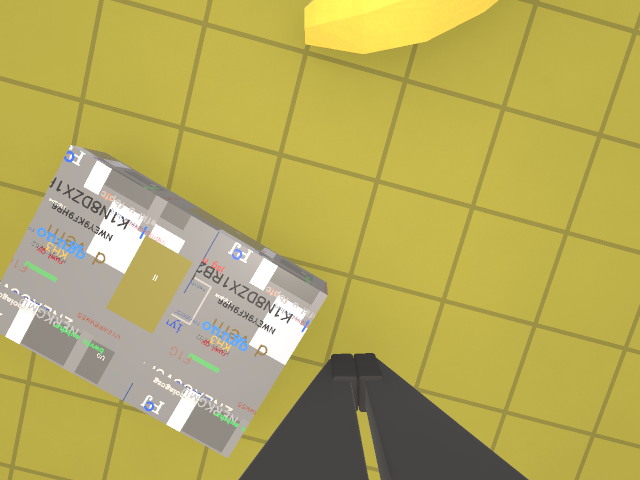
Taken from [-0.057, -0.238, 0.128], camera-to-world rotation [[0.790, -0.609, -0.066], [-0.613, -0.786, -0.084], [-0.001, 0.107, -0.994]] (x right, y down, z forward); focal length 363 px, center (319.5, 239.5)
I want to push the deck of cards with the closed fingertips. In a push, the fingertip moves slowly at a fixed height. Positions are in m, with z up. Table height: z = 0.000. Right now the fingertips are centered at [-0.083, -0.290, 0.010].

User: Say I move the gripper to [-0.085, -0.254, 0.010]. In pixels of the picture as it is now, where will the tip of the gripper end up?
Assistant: [280, 290]

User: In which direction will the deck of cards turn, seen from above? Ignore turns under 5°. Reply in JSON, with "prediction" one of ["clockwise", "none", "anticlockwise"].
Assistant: {"prediction": "anticlockwise"}
